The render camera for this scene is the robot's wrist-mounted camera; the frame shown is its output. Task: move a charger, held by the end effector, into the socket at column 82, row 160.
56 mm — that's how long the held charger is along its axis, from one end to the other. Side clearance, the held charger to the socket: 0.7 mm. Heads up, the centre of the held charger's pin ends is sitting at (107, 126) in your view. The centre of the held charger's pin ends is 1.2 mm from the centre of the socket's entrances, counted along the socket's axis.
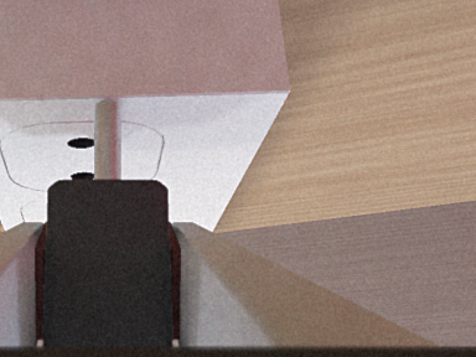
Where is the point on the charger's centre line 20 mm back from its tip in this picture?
(107, 235)
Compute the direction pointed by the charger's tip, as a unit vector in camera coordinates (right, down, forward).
[0.00, -0.94, 0.35]
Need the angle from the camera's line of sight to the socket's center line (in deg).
69
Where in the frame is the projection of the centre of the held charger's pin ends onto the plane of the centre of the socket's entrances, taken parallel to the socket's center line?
(107, 120)
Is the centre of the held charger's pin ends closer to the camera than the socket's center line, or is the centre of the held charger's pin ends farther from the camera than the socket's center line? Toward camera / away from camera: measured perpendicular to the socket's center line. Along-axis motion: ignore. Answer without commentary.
Closer
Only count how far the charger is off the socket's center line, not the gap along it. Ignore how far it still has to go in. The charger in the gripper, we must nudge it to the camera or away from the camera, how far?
Away from the camera, 19.8 mm.
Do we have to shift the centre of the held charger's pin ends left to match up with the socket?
Yes
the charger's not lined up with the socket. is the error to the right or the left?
to the right
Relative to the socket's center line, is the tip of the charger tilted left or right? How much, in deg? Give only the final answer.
2 degrees right
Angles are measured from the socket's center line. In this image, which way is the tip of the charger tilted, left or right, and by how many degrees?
Right, 2 degrees
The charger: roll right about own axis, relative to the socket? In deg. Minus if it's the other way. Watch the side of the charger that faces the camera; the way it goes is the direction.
-1
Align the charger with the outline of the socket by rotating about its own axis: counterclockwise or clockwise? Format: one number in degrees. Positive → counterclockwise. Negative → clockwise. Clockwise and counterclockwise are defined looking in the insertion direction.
-1
